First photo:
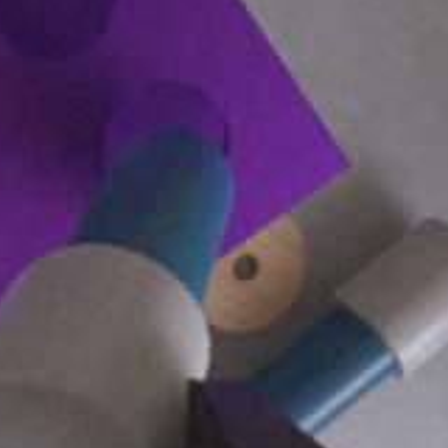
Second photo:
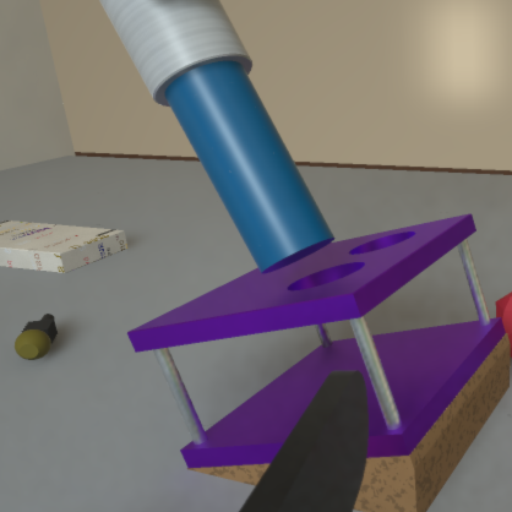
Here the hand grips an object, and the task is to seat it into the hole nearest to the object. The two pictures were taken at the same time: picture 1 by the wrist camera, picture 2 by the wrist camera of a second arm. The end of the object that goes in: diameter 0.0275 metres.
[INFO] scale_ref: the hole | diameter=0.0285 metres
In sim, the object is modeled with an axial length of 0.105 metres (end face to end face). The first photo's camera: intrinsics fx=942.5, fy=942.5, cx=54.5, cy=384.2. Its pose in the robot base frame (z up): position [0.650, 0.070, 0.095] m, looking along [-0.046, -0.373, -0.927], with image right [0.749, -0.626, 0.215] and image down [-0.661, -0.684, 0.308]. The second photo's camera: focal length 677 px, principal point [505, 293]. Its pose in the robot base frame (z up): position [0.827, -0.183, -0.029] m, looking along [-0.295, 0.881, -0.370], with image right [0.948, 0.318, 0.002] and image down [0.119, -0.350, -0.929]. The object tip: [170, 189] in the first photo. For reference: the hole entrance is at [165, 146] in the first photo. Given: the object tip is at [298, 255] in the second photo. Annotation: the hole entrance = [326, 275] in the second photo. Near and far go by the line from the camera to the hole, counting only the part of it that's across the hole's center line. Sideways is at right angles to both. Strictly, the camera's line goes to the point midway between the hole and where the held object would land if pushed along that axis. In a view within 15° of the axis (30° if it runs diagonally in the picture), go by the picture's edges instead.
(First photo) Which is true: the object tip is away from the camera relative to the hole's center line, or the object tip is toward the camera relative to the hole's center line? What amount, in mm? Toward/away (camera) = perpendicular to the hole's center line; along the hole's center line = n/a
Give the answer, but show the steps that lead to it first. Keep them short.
The first photo: leading end at [170, 189], hole at [165, 146]
The second photo: leading end at [298, 255], hole at [326, 275]
Let g be the gap along the axis, d the offset away from the first photo's camera, and s the offset to the right in the first photo
s ≈ -2.4 mm
In the first photo it looks 8.8 mm out along the axis: 0.27 g + 0.96 d + 0.02 s = 8.8
In the second photo it looks 9.5 mm out along the axis: 0.98 g - 0.1 d - 0.14 s = 9.5
Solving: g = 10.0 mm, d = 6.4 mm
Answer: away, 6.4 mm
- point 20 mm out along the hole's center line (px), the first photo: [176, 171]
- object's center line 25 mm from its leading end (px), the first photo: [149, 236]
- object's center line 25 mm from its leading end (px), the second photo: [263, 191]
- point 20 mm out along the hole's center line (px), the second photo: [307, 222]
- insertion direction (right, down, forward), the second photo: [0.26, 0.93, 0.27]
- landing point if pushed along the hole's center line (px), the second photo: [308, 282]
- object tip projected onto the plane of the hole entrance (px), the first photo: [165, 176]
